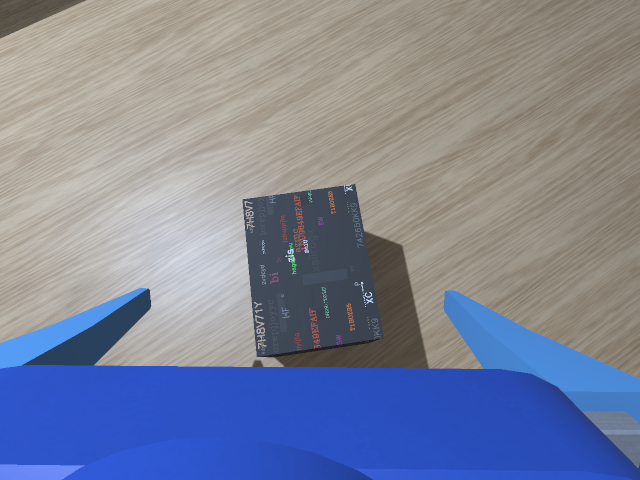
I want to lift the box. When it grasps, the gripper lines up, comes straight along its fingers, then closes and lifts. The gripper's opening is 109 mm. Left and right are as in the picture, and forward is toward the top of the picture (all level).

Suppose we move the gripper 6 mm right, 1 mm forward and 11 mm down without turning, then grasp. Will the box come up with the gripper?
No

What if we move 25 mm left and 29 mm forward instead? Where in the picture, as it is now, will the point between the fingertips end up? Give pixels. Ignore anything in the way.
(233, 224)

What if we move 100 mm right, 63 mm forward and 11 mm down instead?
(526, 159)
